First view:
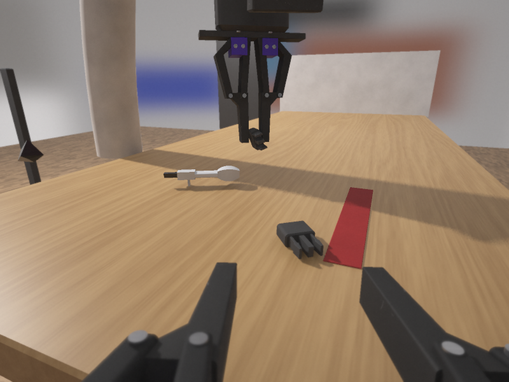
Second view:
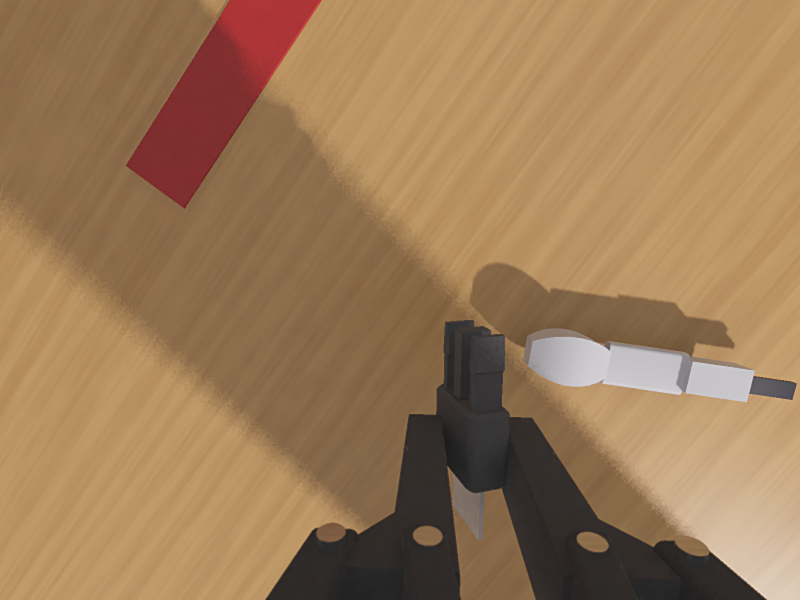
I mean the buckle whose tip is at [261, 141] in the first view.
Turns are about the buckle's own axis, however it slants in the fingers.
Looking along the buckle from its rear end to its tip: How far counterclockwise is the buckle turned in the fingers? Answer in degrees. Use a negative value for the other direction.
-20
